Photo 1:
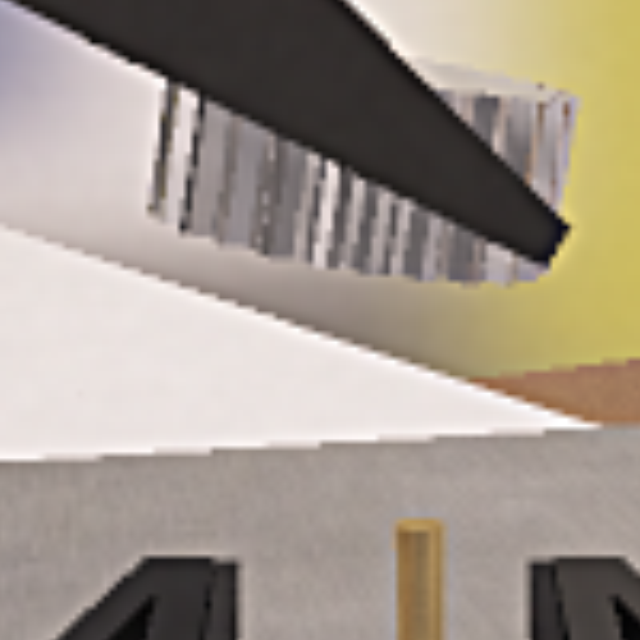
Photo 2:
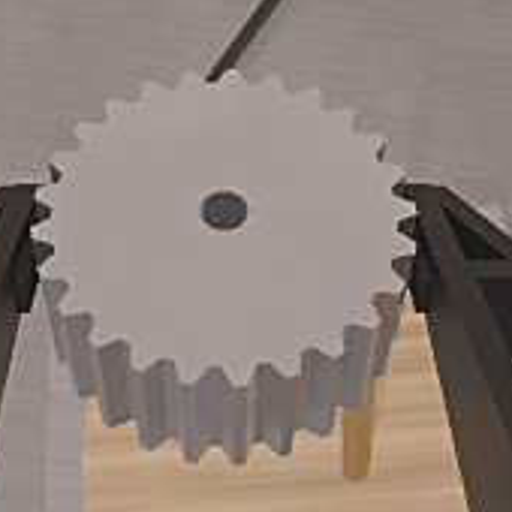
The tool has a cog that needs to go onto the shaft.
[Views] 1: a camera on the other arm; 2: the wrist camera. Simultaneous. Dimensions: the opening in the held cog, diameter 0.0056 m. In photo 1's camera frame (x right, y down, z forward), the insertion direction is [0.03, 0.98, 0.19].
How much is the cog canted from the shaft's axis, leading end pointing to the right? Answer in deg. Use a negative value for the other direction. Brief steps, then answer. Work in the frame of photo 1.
Leading end at (349, 238)
10 mm back along its center line: (363, 148)
If it were straight, that would be at (346, 147)
The difference has a component of 16.8 px to the right
At about 9.16 px/mm, that's 16.8 / 9.16 = 1.8 mm
Its rear end leans asin(1.8 / 10) = 10° that way, so its leading end points to the left
Answer: -10

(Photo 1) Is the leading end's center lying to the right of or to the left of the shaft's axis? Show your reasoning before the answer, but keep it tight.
Leading end at (349, 238), shaft at (418, 524)
Gap along the axis ≈ 28.3 mm
Pushed straight on, it lands at (356, 487)
Its miss has a component of 61.0 px to the left
Scale that way ≈ 9.18 px/mm
Offset = 61.0 / 9.18 = 6.6 mm
Answer: left

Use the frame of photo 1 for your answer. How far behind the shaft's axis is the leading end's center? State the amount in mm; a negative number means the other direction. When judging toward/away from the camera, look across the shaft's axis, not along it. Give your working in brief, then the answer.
Photo 1: leading end at (349, 238), shaft at (418, 524)
Photo 2: leading end at (224, 298), shaft at (359, 363)
Let g be the gap along the axis, d the offset away from photo 1's camera, and s the offset to the right in photo 1
s ≈ -6.6 mm
In photo 1 it looks 31.5 mm out along the axis: 0.97 g + 0.26 d = 31.5
In photo 2 it looks -17.6 mm across the axis (right is positive): -0.97 d + 0.25 s = -17.6
Solving: g = 28.1 mm, d = 16.4 mm
Answer: +16.4
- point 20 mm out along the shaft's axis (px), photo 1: (414, 336)
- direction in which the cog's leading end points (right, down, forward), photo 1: [-0.16, 0.96, 0.21]
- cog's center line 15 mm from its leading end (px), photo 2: (224, 231)
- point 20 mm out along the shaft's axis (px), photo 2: (361, 313)
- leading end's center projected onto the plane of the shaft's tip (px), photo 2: (240, 370)

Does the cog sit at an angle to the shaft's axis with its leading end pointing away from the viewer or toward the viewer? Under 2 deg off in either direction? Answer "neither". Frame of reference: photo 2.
toward

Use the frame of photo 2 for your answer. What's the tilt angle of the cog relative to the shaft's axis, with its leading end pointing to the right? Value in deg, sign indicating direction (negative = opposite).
-5
